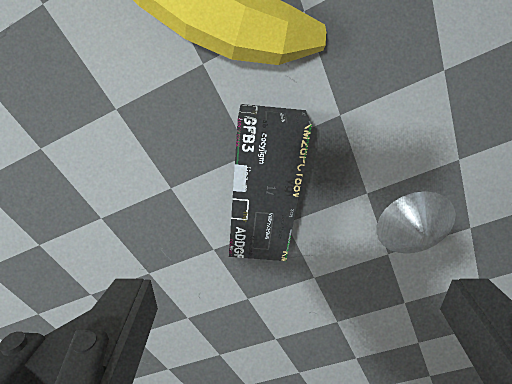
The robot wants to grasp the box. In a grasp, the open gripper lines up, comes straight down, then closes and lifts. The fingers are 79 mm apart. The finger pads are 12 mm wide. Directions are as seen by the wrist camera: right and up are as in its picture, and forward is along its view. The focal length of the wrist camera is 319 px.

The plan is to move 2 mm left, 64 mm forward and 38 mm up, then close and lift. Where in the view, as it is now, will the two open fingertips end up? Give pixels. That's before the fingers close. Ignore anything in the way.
(192, 170) and (359, 169)

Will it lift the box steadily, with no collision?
No
